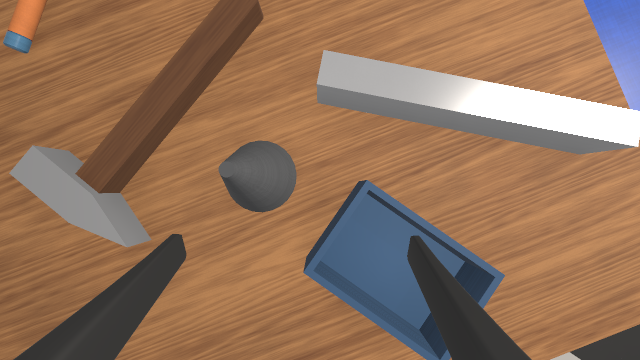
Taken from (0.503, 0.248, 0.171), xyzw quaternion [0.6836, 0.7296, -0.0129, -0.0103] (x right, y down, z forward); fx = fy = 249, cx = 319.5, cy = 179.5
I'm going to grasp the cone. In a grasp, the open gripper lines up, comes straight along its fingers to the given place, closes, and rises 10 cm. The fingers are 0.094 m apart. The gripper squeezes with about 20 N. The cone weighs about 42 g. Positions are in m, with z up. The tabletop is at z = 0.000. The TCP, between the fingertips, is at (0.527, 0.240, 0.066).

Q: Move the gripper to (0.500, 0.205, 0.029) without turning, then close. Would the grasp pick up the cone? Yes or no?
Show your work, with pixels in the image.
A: Open fingertips: (163, 178) and (327, 179)
Their height above the table: 0.029 m
Way in: clear.
The fingers overlap it by 0.023 m from their tips.
Width at the pads: 0.028 m
Once gripped, the pads press on it about 20° from head-on.
Weight: about 42 g
Center of mass: (253, 174)
The pads can hold that.
Answer: Yes

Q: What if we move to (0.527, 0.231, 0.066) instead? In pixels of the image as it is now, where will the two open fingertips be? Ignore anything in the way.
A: (163, 243) and (387, 245)

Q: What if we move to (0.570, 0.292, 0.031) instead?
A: (307, 312) and (476, 314)

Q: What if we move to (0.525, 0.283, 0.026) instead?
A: (296, 230) and (458, 231)

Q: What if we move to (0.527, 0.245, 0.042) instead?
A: (219, 235) and (402, 236)
